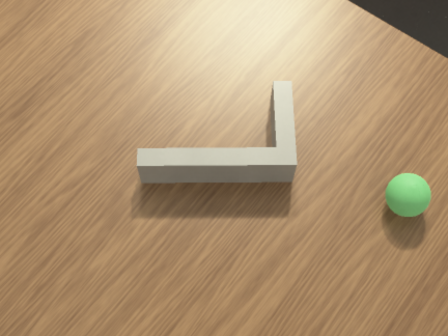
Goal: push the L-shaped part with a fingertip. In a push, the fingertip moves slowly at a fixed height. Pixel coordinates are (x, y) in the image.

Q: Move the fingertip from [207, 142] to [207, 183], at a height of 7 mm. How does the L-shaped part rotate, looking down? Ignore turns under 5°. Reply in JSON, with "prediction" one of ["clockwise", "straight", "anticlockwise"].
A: {"prediction": "anticlockwise"}
